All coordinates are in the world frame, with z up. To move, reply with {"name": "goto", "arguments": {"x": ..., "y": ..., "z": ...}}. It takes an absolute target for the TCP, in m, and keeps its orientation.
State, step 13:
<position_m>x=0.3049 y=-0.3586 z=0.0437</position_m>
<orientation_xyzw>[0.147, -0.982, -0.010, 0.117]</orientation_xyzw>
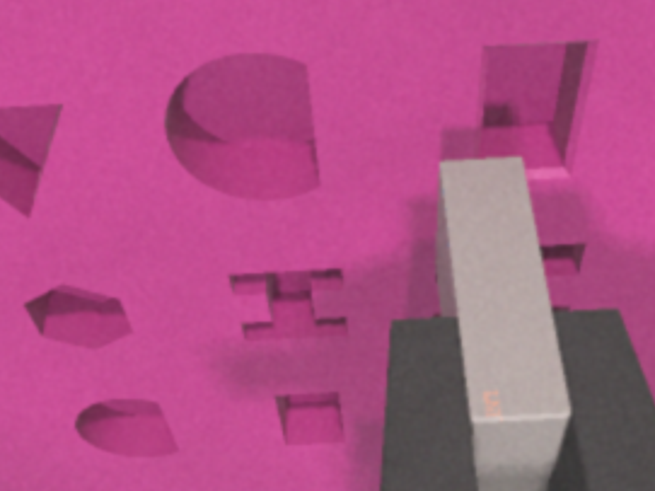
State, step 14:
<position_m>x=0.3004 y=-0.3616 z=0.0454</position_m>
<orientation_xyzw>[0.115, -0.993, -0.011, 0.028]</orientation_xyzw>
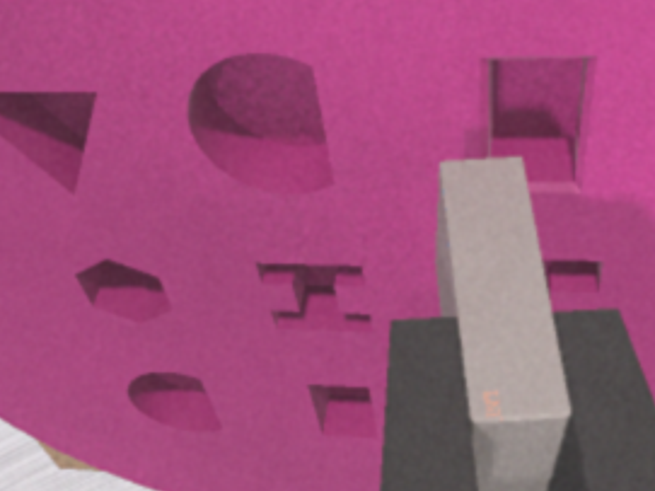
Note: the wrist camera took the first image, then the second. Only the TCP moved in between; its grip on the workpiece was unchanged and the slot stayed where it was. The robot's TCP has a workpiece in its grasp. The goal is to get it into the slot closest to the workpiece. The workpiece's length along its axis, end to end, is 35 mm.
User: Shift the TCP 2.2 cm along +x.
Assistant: {"name": "goto", "arguments": {"x": 0.3224, "y": -0.3616, "z": 0.0454}}
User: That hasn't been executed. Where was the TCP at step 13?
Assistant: x=0.3049 y=-0.3586 z=0.0437
